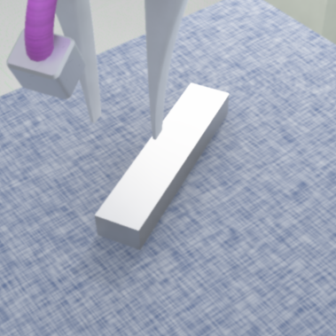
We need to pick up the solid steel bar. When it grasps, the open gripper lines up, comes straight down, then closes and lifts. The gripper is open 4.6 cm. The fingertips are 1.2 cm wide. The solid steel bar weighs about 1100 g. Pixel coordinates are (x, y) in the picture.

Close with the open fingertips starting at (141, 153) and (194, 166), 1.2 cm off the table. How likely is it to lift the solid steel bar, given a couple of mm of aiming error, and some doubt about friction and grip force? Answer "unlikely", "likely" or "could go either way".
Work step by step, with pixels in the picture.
Way in: clear.
The fingers overlap it by 1.0 cm from their tips.
Width at the pads: 3.7 cm
Once gripped, the pads press on it about 5° from head-on.
Weight: about 1100 g
Center of mass: (167, 159), 0.2 cm horizontally from the middle of where it's gripped
The pads can hold that.
Answer: likely
